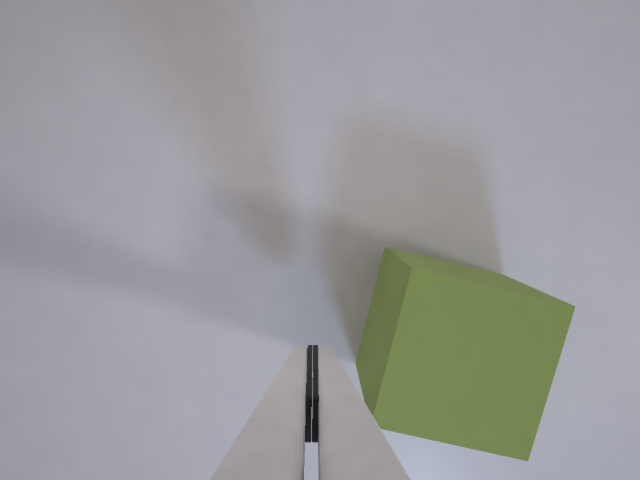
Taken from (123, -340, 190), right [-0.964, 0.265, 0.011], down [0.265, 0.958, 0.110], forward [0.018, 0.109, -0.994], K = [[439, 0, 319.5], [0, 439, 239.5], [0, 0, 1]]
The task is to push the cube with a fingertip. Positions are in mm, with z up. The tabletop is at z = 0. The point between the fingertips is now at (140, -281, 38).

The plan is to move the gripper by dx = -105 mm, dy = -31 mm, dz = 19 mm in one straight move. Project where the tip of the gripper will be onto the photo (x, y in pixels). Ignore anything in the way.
(619, 201)

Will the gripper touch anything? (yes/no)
yes
